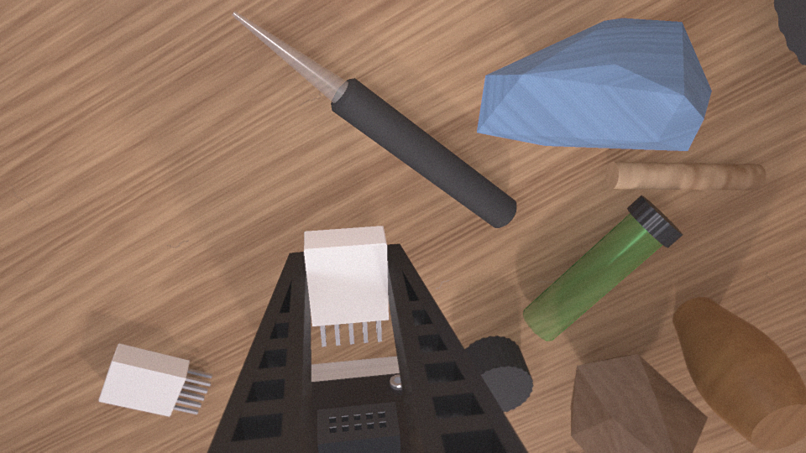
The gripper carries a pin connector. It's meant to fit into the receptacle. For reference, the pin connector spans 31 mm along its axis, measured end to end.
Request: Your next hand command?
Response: It's lined up and straight, so push it straight in.
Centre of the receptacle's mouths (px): (357, 422)
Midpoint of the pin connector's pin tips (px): (351, 338)
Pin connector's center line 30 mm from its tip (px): (345, 240)
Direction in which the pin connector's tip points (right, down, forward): [0.01, 0.84, 0.54]
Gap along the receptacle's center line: 31.8 mm
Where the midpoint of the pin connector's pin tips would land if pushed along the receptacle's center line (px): (358, 422)
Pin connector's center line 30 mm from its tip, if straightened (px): (344, 240)
